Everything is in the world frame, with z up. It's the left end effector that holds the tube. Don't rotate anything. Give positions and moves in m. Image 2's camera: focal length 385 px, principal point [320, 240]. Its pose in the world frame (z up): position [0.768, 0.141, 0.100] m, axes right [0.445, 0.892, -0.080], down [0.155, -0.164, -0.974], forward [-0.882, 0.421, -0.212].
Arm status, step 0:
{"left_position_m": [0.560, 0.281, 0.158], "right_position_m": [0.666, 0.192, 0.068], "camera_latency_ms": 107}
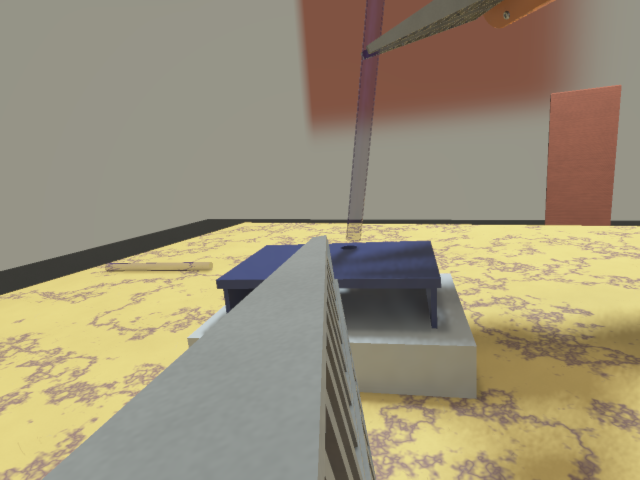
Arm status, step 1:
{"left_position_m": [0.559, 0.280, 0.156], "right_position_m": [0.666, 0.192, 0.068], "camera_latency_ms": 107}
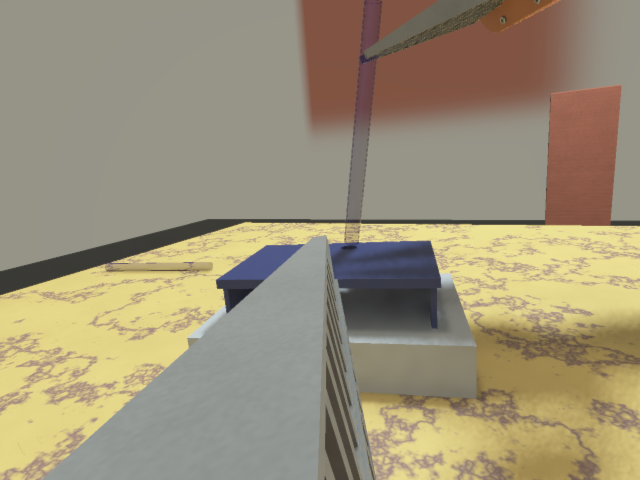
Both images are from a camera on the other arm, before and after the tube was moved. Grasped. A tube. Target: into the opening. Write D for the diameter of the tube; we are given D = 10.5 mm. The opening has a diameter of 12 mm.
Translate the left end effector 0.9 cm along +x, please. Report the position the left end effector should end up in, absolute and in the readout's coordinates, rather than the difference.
[0.568, 0.280, 0.156]

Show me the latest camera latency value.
107 ms
